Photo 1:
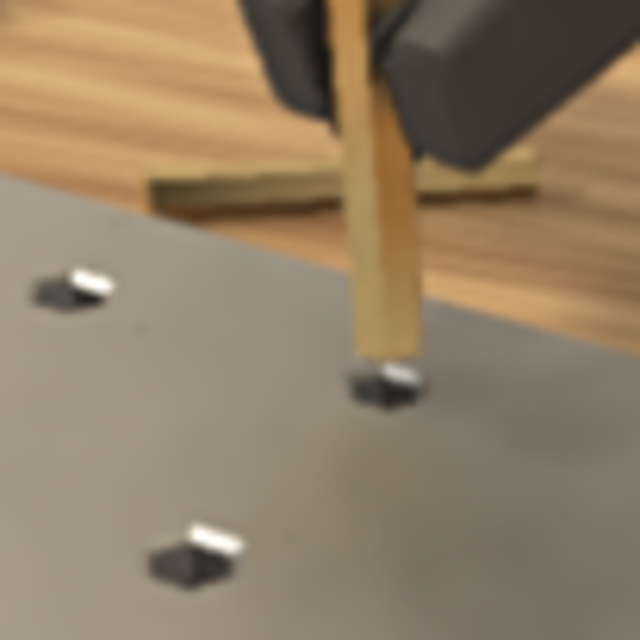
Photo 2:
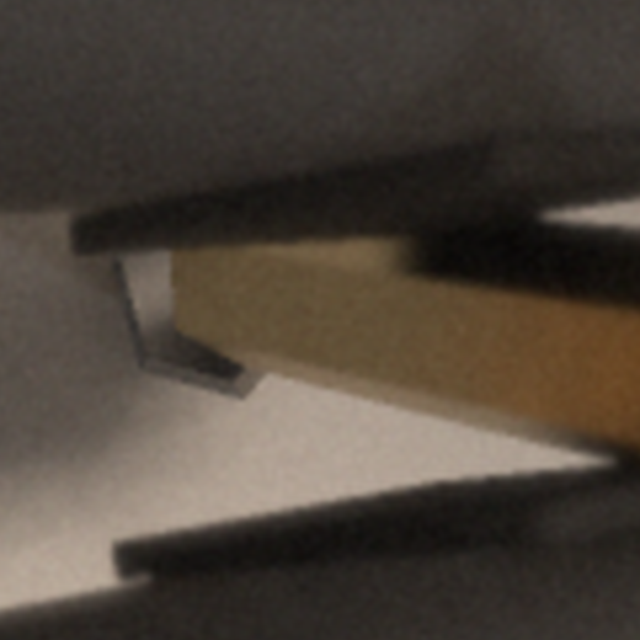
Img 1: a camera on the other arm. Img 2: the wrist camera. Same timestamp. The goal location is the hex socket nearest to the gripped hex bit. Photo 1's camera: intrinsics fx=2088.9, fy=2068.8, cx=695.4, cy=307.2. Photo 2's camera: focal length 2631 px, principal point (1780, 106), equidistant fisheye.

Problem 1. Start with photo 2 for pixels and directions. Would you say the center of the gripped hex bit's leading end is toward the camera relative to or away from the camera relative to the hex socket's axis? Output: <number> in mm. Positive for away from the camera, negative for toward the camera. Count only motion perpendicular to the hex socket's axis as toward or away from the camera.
-0.2
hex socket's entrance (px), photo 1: (385, 387)
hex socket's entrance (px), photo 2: (212, 287)
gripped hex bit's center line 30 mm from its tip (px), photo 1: (370, 30)
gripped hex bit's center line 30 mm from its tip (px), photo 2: (617, 345)
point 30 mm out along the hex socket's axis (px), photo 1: (408, 82)
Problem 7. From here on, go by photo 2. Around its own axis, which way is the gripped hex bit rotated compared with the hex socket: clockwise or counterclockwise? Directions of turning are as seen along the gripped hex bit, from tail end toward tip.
clockwise
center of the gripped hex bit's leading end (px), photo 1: (391, 350)
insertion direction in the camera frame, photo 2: [-0.79, 0.13, 0.60]
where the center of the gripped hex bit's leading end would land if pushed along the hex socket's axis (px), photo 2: (207, 284)
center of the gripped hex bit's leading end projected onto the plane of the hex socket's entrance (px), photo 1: (388, 387)
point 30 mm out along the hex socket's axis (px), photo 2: (539, 207)
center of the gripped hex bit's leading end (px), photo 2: (238, 276)
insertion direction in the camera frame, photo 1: [-0.13, 0.89, 0.44]
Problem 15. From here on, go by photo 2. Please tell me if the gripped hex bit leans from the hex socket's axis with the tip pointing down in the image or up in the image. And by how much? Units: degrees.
up, 8°
